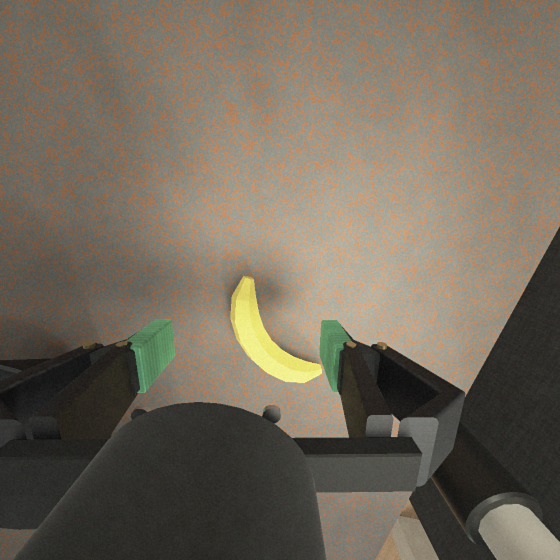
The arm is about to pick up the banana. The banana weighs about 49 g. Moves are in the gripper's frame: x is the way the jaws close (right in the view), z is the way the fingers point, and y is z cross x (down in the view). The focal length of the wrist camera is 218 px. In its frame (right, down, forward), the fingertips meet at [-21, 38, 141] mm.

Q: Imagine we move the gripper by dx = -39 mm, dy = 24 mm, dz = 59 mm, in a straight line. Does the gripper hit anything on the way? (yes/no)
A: yes

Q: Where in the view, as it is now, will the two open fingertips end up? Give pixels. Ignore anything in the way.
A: [163, 331] and [264, 331]

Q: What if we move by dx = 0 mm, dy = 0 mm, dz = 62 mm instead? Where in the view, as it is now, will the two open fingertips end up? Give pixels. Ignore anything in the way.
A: [204, 305] and [306, 306]

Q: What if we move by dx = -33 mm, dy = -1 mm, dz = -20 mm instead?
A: [96, 354] and [268, 354]
